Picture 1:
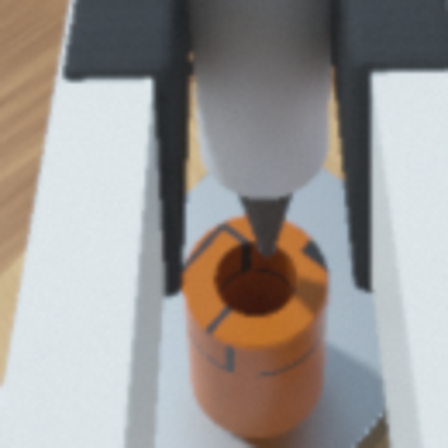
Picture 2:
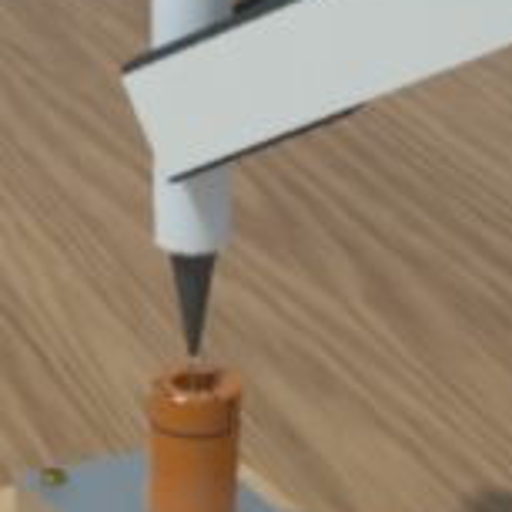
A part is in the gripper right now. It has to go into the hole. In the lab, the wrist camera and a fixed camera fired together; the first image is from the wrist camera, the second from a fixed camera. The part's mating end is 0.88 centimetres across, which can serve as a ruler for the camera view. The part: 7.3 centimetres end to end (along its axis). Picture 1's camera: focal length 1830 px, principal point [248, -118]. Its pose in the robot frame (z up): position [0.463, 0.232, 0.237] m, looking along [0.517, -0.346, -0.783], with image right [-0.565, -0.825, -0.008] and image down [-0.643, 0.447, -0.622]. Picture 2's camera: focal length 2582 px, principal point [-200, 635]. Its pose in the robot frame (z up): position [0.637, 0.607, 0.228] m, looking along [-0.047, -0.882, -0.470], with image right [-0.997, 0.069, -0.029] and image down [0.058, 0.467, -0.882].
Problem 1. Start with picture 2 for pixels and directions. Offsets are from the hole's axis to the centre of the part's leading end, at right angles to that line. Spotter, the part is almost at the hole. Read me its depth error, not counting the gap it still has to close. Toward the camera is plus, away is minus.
-1.7 mm
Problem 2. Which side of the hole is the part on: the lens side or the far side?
the far side
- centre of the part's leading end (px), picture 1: [267, 249]
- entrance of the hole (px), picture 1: [256, 278]
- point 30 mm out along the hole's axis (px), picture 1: [254, 142]
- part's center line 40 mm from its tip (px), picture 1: [260, 36]
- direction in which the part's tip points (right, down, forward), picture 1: [0.02, 0.66, 0.75]
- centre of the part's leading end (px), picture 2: [193, 354]
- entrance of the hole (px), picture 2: [196, 381]
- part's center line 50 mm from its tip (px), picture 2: [192, 80]
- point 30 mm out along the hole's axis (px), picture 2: [204, 221]
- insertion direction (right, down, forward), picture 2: [0.03, 0.88, 0.47]
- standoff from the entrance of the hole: 4.5 mm
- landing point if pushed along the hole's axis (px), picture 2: [192, 378]
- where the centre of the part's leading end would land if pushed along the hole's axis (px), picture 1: [267, 267]
